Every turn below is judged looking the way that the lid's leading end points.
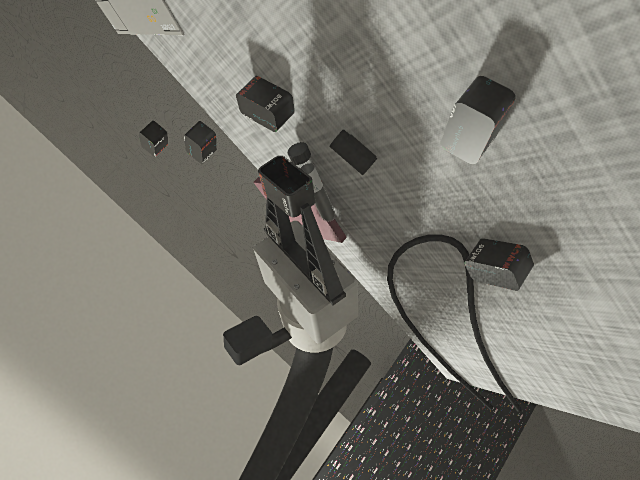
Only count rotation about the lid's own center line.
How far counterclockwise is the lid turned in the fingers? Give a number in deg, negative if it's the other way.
-4
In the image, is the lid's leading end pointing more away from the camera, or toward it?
toward
